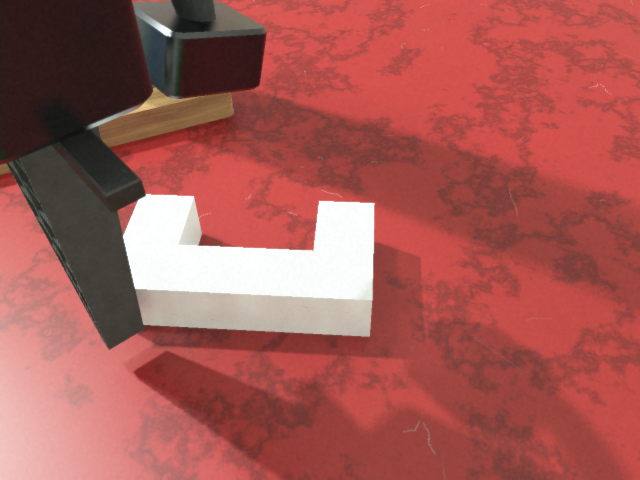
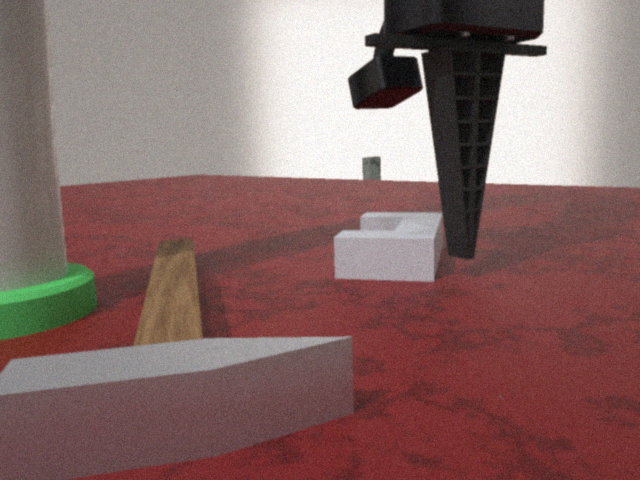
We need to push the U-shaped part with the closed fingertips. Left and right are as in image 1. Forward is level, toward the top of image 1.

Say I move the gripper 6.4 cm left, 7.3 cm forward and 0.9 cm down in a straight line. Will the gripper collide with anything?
Yes
